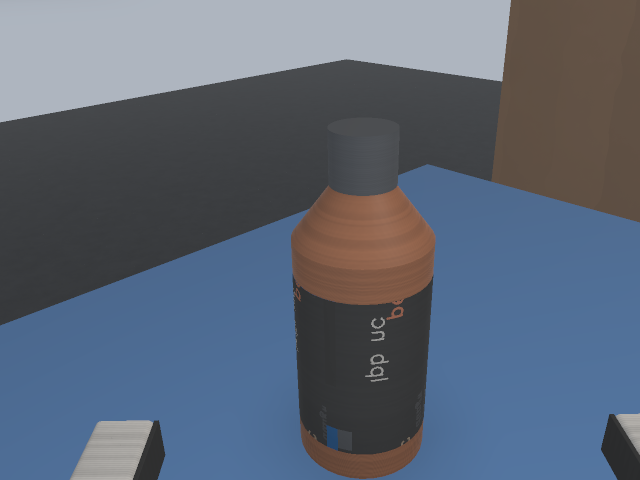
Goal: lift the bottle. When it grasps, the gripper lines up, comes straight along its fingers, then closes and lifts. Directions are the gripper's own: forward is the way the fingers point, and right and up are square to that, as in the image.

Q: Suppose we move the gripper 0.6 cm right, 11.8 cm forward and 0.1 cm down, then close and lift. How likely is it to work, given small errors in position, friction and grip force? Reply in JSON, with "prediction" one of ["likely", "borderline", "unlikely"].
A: {"prediction": "unlikely"}
